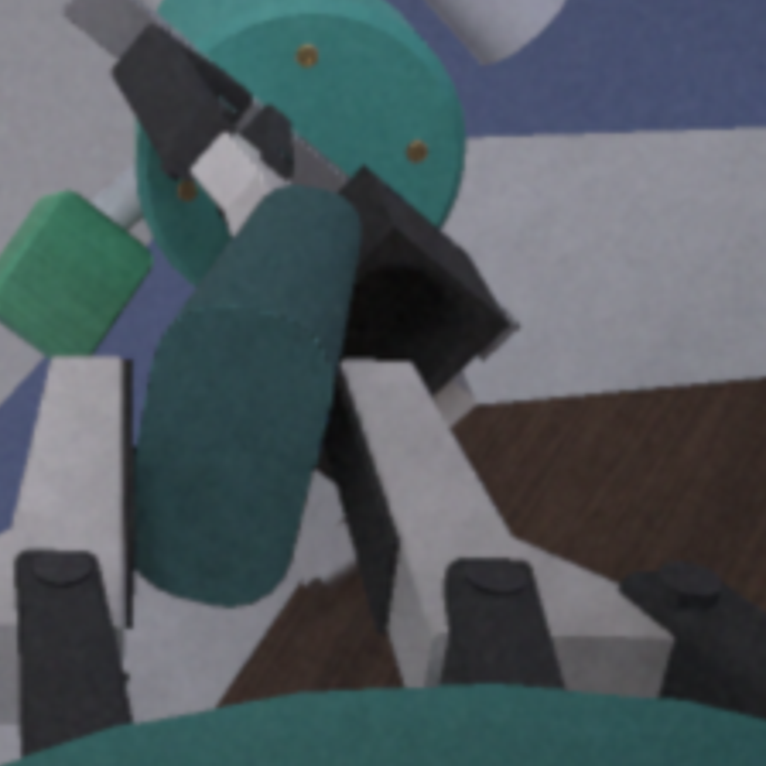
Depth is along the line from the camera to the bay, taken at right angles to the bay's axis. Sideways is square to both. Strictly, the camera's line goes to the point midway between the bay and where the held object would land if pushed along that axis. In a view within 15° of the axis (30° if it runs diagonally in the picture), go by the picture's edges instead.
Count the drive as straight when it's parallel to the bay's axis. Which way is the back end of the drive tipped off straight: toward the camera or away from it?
The back end is tipped toward the camera.
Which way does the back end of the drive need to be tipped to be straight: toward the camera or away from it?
The back end needs to be tipped away from the camera.
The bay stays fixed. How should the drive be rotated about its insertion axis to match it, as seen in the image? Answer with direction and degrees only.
clockwise 31 degrees
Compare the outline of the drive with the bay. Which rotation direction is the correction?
Clockwise
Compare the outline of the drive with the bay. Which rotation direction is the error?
Counterclockwise
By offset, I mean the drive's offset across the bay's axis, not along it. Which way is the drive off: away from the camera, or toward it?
toward
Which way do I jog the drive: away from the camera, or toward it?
away
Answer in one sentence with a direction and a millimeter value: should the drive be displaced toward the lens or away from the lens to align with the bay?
It should be displaced 19.6 mm away from the lens.
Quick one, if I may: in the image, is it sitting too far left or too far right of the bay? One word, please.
left
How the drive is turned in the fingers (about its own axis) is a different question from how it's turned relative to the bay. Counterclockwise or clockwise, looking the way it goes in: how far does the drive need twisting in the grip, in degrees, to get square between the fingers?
counterclockwise, 9 degrees
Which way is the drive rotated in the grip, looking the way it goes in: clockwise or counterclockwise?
clockwise
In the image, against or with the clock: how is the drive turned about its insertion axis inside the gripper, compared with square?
with the clock
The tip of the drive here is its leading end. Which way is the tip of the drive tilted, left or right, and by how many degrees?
Right, 7 degrees
